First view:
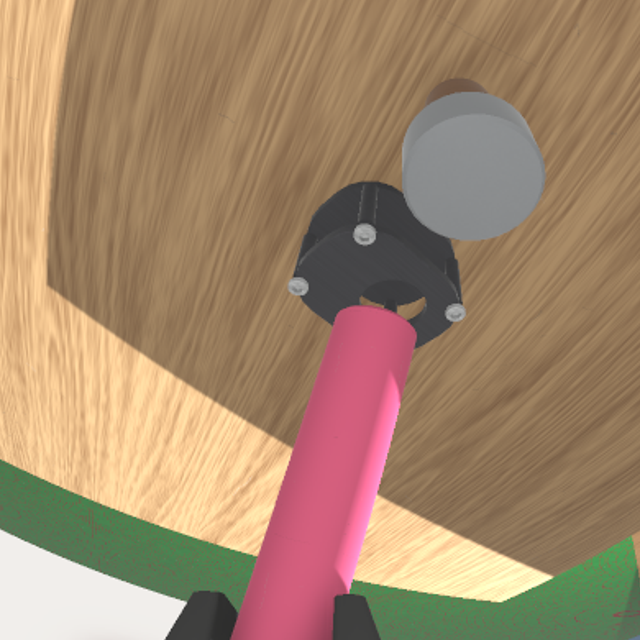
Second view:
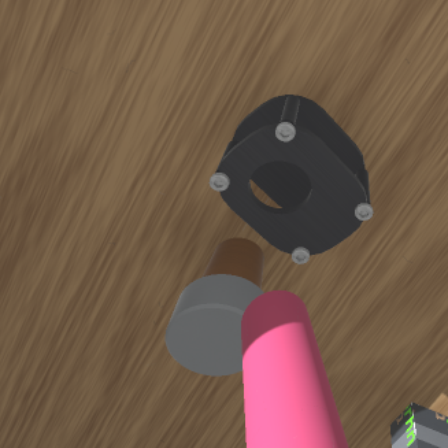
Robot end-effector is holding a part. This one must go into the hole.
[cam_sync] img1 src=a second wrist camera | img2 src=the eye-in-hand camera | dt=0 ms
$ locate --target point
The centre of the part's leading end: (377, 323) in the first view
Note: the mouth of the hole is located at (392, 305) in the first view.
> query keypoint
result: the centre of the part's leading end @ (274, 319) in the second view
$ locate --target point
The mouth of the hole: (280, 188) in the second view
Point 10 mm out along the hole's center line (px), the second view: (276, 205)
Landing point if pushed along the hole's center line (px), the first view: (383, 241)

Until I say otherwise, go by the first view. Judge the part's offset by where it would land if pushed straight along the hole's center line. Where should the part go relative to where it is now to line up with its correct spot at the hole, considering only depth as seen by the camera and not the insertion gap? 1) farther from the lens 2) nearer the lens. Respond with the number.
1

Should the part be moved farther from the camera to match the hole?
Yes
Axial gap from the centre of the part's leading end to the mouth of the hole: 33.7 mm
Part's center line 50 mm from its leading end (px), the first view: (317, 528)

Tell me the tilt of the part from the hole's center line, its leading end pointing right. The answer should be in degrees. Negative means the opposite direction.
10

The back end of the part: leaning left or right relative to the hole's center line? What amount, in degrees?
Left, 10 degrees

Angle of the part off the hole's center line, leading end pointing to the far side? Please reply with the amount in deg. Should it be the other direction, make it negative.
-19

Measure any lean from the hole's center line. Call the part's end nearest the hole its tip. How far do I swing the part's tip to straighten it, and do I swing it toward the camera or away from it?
19°, away from the camera
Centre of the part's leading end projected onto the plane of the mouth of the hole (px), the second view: (286, 247)

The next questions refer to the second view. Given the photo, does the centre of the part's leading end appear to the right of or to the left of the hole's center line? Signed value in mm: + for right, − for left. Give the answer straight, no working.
6.0

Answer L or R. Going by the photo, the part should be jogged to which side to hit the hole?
L
